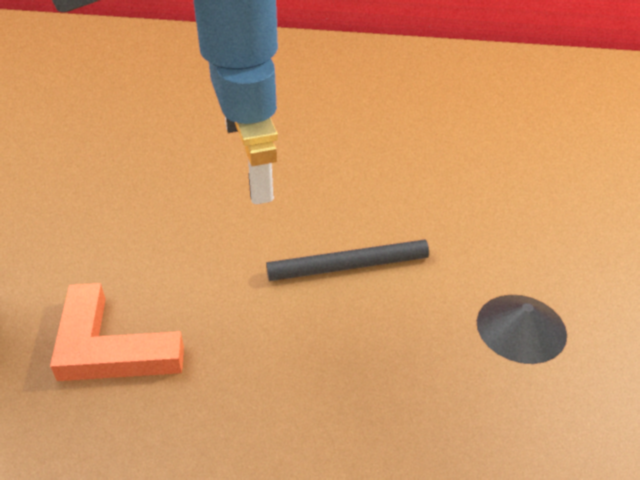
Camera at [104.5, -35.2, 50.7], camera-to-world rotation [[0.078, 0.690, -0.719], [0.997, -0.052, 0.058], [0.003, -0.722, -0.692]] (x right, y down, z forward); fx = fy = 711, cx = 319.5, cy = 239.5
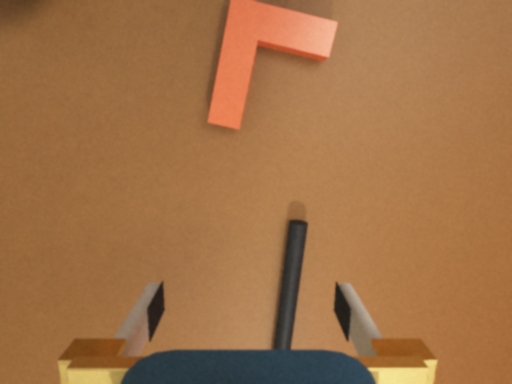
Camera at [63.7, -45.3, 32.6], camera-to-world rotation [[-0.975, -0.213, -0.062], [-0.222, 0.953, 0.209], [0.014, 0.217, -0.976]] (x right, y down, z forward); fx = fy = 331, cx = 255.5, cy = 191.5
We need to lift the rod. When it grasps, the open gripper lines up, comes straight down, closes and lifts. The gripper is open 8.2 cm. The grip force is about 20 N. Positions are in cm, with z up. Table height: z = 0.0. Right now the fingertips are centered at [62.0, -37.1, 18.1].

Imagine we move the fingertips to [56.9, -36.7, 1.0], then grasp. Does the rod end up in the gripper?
Yes

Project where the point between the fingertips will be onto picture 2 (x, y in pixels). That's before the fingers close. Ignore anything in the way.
[299, 219]
